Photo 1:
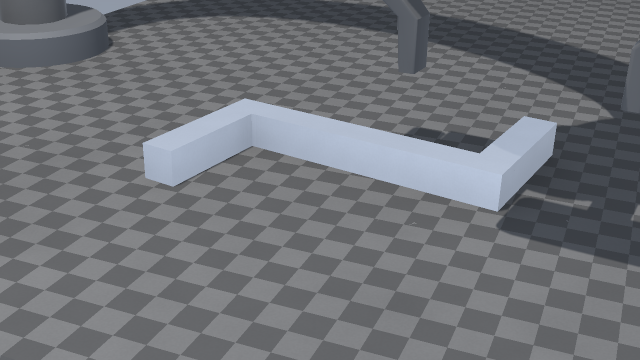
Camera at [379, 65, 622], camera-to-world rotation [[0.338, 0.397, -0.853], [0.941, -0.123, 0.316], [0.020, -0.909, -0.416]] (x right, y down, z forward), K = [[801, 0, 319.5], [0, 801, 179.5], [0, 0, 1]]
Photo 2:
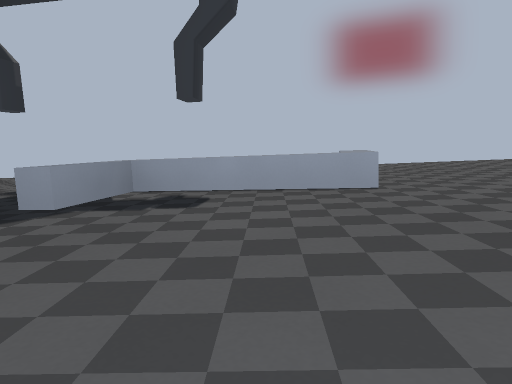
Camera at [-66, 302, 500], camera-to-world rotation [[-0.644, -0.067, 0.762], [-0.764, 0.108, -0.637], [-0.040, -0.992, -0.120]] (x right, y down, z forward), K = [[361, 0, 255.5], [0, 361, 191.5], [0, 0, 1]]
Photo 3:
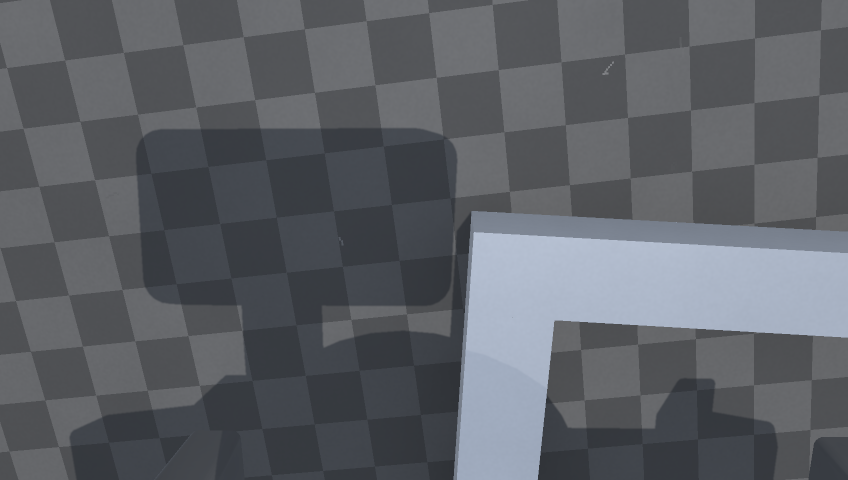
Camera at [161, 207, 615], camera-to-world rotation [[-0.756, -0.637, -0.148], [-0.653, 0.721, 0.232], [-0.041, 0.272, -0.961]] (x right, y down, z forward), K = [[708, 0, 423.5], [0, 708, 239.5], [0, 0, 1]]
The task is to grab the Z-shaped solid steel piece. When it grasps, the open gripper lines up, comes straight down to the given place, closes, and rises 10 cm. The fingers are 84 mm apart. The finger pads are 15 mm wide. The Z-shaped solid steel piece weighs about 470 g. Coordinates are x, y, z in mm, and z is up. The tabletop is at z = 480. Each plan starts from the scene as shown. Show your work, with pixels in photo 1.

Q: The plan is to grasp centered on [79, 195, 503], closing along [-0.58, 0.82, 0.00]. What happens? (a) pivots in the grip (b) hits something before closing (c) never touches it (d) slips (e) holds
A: Open fingertips: [307, 144] and [412, 91]
Their height above the table: 23 mm
Way in: clear.
Between the pads: nothing. They close 7 mm short of it.
Answer: c

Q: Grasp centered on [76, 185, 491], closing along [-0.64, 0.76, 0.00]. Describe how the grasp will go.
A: Open fingertips: [287, 176] and [380, 115]
Their height above the table: 11 mm
Way in: clear.
The fingers overlap it by 5 mm from their tips.
Width at the pads: 15 mm
Once gripped, the pads press on it head-on.
Weight: about 470 g
Center of mass: [358, 149], 8 mm horizontally from the middle of where it's gripped
The pads can hold that.
Answer: It's held firmly, and lifts cleanly.
